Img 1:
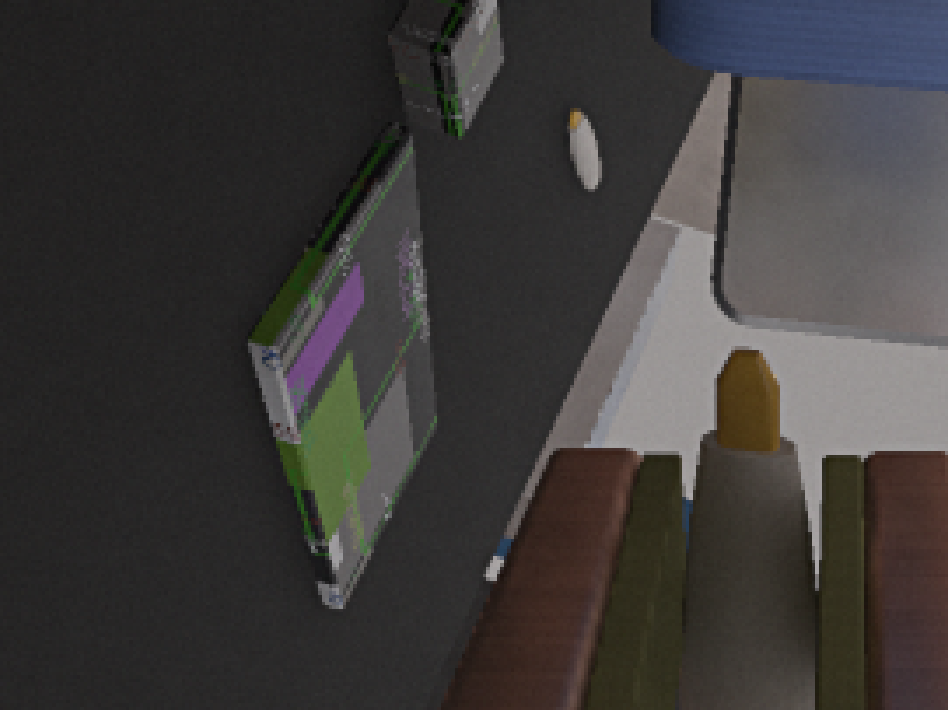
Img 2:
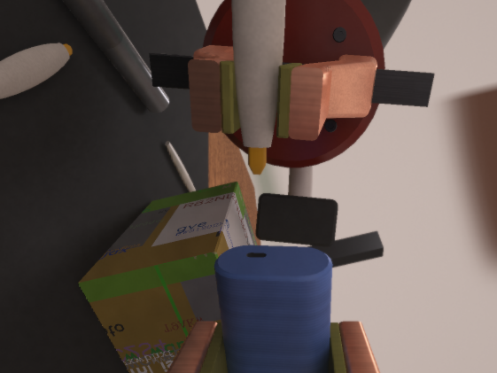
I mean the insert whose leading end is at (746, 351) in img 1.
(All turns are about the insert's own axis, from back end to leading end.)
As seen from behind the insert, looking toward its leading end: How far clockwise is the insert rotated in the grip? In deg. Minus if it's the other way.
-12
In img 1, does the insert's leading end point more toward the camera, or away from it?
Toward
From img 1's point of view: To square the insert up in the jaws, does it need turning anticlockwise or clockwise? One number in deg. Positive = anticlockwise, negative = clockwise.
12
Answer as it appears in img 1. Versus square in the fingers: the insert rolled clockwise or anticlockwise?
Clockwise
